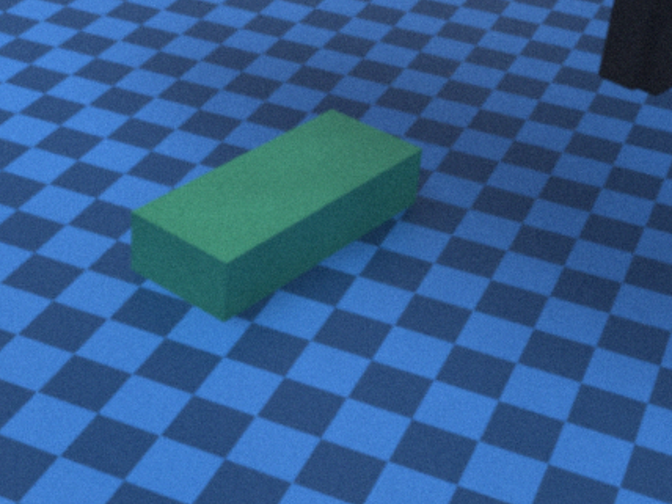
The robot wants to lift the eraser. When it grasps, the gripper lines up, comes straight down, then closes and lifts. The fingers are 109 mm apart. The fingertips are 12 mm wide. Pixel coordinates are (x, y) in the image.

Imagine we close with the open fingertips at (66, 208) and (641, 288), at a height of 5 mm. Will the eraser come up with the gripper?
Yes
